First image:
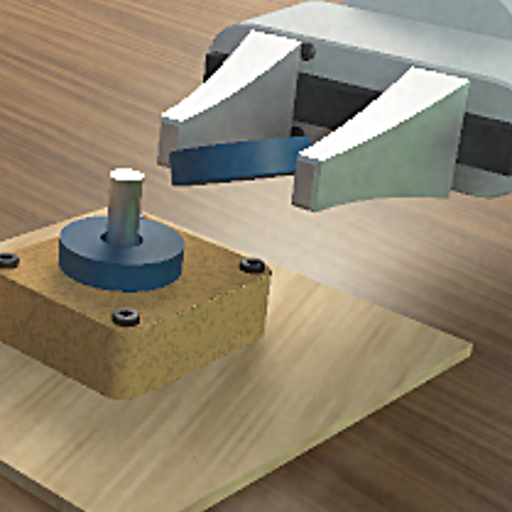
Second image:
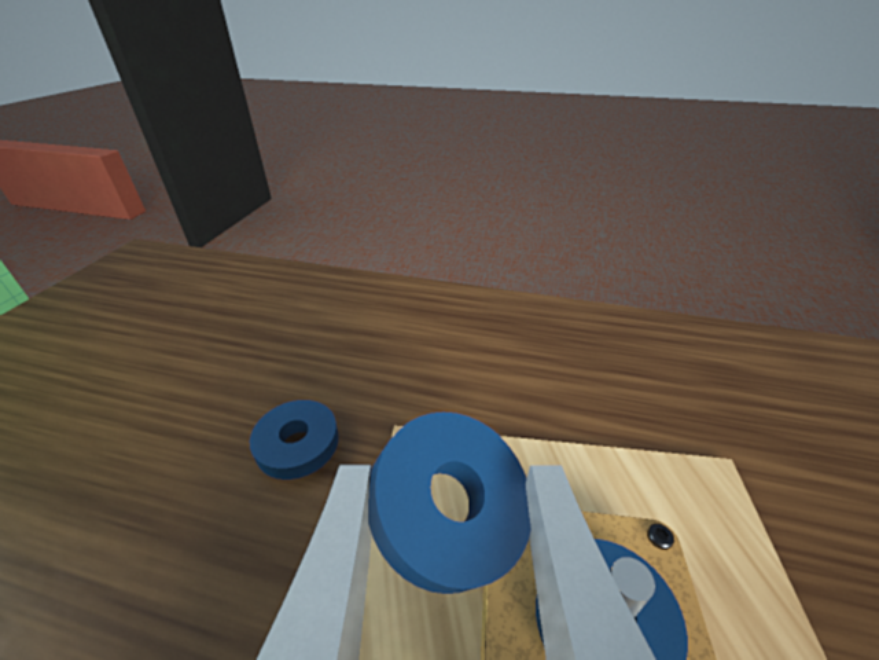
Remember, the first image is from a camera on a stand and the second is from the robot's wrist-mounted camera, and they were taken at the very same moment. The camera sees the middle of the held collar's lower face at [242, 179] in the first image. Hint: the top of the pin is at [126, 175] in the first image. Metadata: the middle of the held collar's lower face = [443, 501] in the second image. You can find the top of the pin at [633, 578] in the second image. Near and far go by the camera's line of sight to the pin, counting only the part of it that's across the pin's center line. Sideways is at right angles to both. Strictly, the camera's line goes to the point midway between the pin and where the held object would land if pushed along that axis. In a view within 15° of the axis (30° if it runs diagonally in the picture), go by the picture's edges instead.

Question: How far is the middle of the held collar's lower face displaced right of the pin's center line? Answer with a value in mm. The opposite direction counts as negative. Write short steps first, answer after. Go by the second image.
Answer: Leading end at [443, 501], pin at [633, 578]
Gap along the axis ≈ 12.4 mm
Pushed straight on, it lands at [443, 529]
Its miss has a component of 197.3 px left
Scale that way ≈ 4.92 px/mm
Offset = 197.3 / 4.92 = 40.1 mm
=> -40.1
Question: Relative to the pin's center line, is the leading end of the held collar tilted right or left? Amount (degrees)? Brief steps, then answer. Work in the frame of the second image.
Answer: Leading end at [443, 501]
10 mm back along its center line: [462, 487]
If it were straight, that would be at [443, 474]
The difference has a component of 21.3 px right
At about 5.12 px/mm, that's 21.3 / 5.12 = 4.2 mm
Its top leans asin(4.2 / 10) = 25° that way, so its leading end points left
=> 25 deg left
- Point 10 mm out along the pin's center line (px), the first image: [129, 138]
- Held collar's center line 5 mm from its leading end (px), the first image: [240, 158]
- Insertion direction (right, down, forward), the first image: [-0.06, 0.92, 0.39]
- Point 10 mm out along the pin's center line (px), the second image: [647, 557]
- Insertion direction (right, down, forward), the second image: [0.00, 0.78, 0.63]
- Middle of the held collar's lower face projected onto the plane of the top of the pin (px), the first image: [237, 227]
